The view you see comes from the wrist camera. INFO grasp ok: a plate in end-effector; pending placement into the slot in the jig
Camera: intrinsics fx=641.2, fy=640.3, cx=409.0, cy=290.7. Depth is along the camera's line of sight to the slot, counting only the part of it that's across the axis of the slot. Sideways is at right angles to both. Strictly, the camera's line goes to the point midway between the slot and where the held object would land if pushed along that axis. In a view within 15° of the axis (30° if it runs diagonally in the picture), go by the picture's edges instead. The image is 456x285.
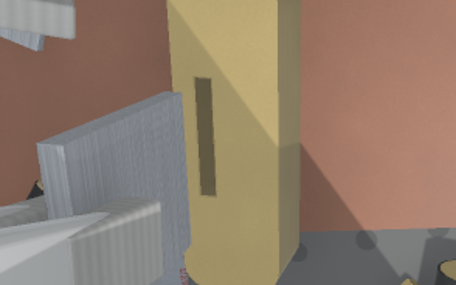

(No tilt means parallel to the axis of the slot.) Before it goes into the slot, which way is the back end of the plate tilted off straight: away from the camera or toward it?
The back end is tilted 4.3° toward the camera.

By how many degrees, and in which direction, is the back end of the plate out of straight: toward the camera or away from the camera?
4.3°, toward the camera

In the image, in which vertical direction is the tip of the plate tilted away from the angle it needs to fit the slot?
Up

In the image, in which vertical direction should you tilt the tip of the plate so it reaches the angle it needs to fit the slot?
Down

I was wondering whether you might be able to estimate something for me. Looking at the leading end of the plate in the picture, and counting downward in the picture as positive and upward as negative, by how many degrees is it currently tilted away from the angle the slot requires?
-2.9°

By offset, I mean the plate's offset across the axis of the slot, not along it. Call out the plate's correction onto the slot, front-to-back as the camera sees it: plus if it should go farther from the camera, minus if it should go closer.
+15.2 mm

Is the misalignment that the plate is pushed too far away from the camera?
No
